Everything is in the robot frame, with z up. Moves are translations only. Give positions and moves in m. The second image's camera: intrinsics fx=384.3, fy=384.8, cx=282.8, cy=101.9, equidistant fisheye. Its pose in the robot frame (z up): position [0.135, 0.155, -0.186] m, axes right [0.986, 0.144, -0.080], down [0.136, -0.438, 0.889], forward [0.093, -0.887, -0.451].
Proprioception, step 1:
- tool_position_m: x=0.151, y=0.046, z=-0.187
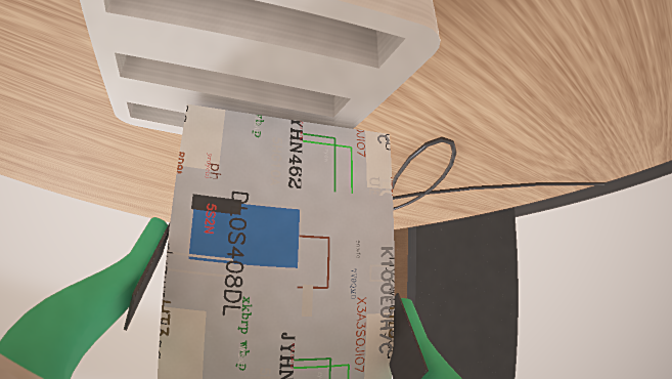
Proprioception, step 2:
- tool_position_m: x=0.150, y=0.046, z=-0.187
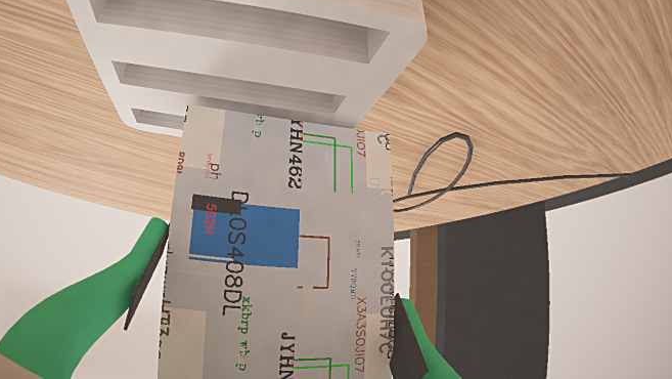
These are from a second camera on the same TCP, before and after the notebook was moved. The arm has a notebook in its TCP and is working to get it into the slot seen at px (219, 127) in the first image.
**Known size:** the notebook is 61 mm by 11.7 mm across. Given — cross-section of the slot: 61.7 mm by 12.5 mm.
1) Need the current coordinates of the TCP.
x=0.150, y=0.046, z=-0.187
